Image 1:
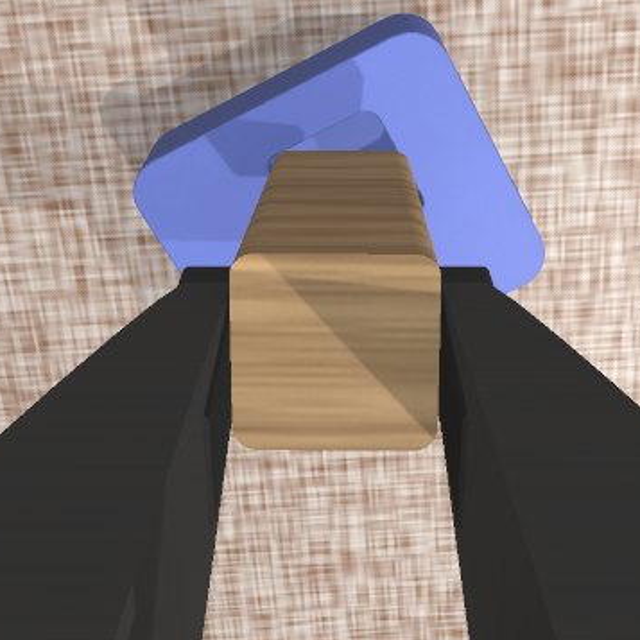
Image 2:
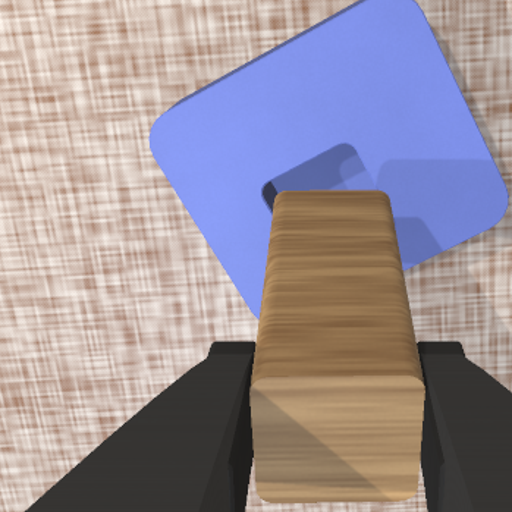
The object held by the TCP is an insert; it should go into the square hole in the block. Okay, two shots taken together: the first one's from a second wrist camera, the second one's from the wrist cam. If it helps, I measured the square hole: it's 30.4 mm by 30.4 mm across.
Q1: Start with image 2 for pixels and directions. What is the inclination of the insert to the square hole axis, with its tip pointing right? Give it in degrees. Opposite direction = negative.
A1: -1

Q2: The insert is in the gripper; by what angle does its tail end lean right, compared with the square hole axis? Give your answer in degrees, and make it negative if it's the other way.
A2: 1

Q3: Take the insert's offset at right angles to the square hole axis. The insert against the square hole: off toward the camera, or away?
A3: away

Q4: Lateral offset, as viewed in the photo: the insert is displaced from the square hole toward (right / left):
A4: Right

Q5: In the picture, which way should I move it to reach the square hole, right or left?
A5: left

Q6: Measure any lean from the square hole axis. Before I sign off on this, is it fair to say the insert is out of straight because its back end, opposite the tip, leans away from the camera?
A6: Yes

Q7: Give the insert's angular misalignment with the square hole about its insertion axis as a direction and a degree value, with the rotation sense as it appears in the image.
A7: clockwise 28 deg
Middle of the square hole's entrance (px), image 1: (346, 186)
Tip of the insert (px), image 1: (341, 216)
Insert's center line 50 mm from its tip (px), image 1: (337, 294)
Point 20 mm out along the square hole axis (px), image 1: (346, 219)
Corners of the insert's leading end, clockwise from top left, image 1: (273, 150), (409, 151), (407, 281), (275, 280)
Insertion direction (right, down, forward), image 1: [-0.01, -0.34, 0.94]
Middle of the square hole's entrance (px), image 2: (328, 208)
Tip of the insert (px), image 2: (332, 241)
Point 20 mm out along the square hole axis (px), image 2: (327, 230)
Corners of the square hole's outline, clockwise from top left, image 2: (257, 188), (350, 139), (397, 228), (308, 273)
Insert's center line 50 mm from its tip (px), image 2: (335, 357)
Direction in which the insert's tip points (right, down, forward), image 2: [-0.03, -0.48, 0.88]
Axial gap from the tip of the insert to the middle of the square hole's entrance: 23 mm
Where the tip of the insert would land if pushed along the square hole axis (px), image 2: (332, 215)
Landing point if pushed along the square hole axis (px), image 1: (341, 178)
